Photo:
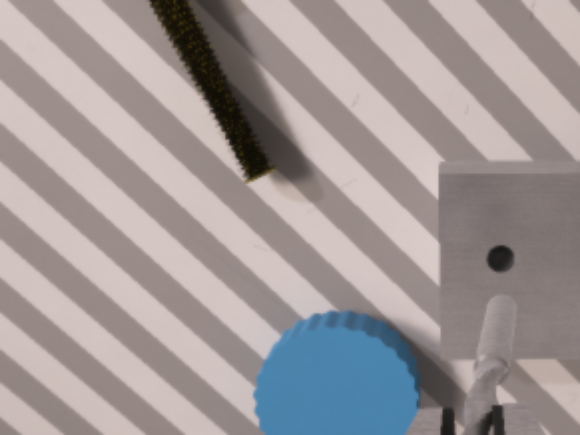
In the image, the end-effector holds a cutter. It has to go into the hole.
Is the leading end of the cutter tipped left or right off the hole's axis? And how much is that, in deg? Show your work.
Leading end at (502, 307)
50 mm back along its center line: (487, 387)
If it were straight, that would be at (516, 388)
The difference has a component of 28.1 px left
At about 4.71 px/mm, that's 28.1 / 4.71 = 6.0 mm
Its rear end leans asin(6.0 / 50) = 7° that way, so its leading end points right
Final answer: 7° right
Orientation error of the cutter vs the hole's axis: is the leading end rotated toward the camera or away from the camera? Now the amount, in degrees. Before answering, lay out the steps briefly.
Leading end at (502, 307)
50 mm back along its center line: (487, 387)
If it were straight, that would be at (516, 388)
The difference has a component of 5.3 px toward the camera
At about 4.32 px/mm, that's 5.3 / 4.32 = 1.2 mm
Its rear end leans asin(1.2 / 50) = 1° that way, so its leading end points away from the camera
Final answer: 1° away
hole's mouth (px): (500, 259)
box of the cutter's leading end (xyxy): [490, 296, 514, 318]
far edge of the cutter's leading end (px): (504, 318)
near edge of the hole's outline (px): (498, 245)
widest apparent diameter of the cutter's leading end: 24 px
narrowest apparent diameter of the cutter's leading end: 22 px
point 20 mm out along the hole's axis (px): (504, 278)
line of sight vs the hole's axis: 17°
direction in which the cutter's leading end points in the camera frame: [0.11, -0.26, 0.96]
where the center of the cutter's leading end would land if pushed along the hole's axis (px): (494, 265)
